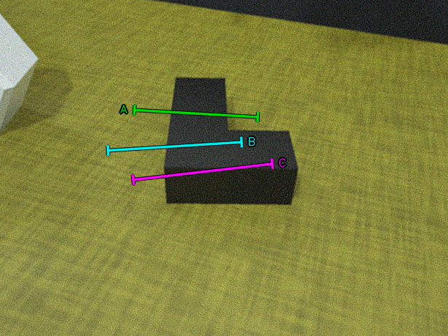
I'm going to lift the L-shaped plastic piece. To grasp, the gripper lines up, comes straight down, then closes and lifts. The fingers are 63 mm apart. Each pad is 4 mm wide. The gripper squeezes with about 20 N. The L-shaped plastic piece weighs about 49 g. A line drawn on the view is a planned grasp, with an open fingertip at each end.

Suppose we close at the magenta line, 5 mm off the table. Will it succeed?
No.
